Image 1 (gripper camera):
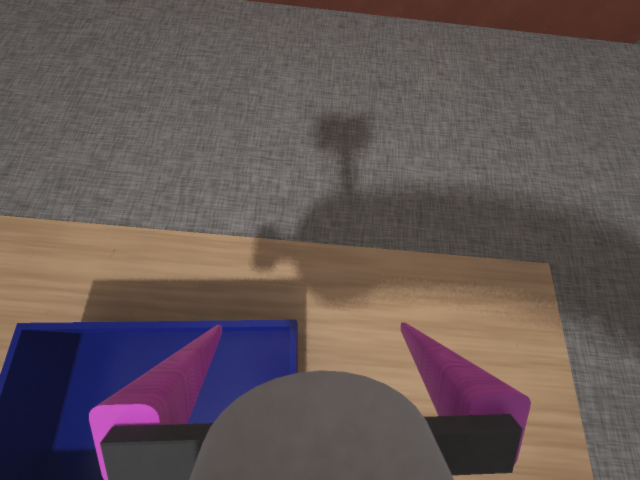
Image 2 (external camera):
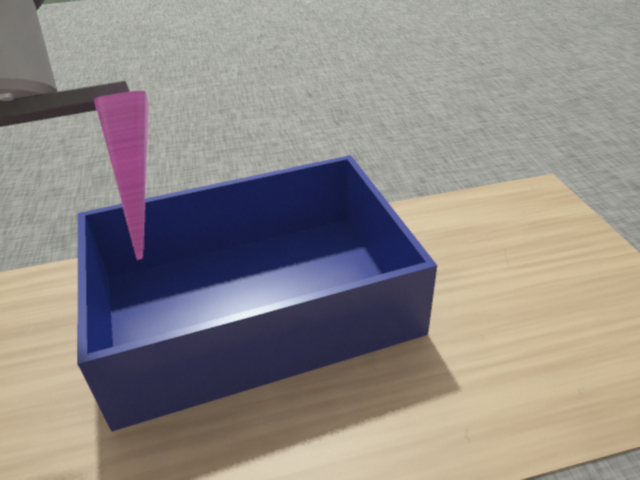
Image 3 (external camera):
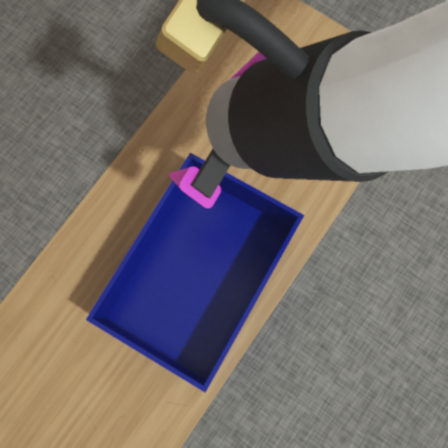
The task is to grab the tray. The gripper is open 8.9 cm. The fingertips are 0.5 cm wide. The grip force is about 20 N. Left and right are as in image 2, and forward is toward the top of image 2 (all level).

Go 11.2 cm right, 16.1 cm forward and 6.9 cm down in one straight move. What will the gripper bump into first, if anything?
The tray
